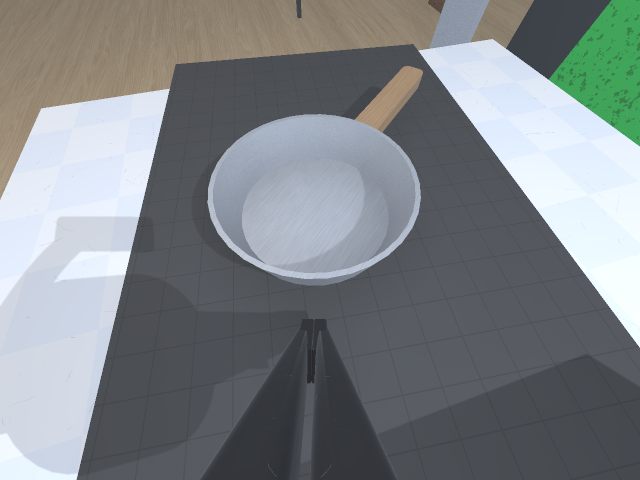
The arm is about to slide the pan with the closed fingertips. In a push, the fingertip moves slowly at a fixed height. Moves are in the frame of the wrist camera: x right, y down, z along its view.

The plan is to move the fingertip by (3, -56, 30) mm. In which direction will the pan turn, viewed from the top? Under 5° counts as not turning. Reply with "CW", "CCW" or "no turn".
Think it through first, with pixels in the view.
The push goes from (313, 332) to (318, 241).
In the view, it goes mostly up.
The center of mass is at (320, 195).
The push's line passes through the center of mass.
Pushing up, through the center of mass, slides it with almost no turn.
Answer: no turn

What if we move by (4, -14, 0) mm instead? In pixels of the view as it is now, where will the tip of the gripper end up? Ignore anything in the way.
(320, 308)
